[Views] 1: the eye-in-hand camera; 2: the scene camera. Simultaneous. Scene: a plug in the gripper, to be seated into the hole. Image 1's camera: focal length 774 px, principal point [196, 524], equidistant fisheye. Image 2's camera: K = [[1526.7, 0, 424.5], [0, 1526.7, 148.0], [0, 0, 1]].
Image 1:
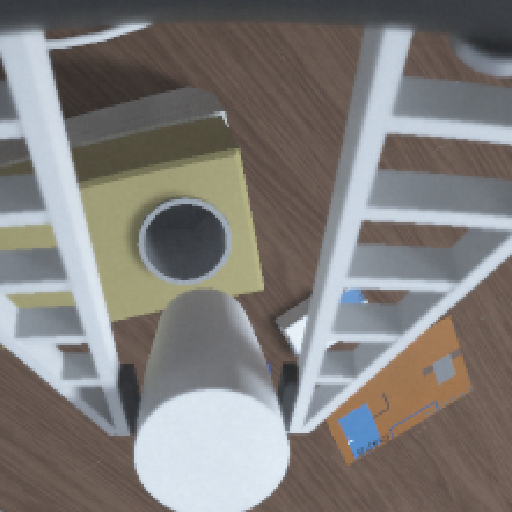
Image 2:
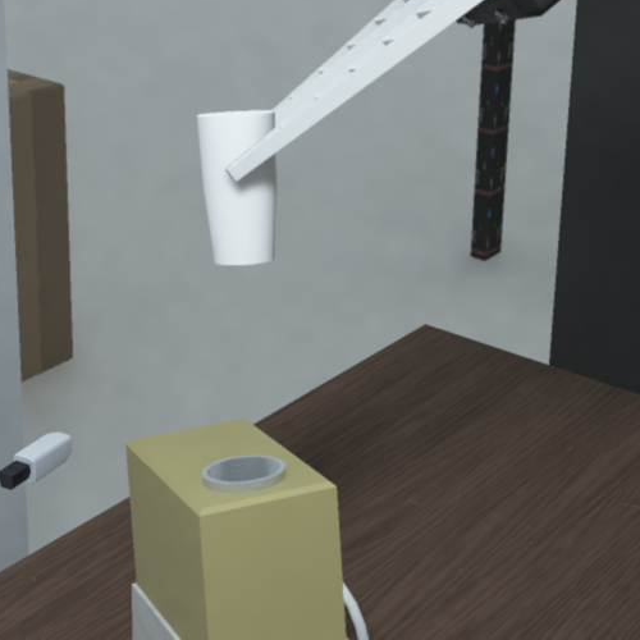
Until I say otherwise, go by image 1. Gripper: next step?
Swing the plug's rear end 2 degrees to the right, pivoting on its tip. Move the plug 1.0 mm to the left and 4.7 mm further from the camera. Then push it straight in.
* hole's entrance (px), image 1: [185, 242]
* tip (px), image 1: [203, 329]
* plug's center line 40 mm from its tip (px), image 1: [210, 439]
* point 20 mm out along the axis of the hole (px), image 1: [189, 268]
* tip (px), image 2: [244, 260]
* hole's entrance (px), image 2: [243, 469]
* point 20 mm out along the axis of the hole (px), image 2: [239, 406]
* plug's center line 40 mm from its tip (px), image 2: [237, 129]
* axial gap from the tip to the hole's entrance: 65.4 mm
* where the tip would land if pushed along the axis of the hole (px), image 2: [259, 467]
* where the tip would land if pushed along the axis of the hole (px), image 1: [186, 226]
